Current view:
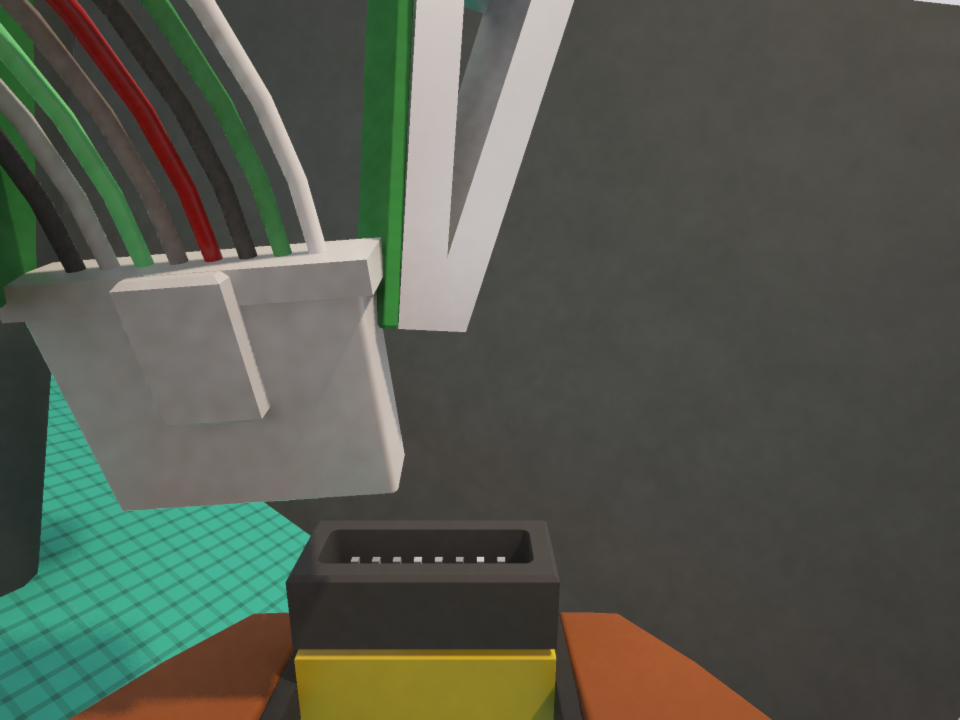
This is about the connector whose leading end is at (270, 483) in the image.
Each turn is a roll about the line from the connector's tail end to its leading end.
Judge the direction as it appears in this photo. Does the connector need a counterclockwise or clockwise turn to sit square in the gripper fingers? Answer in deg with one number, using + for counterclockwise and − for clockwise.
21
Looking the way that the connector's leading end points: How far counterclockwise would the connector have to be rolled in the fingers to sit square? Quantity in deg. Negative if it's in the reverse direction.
21
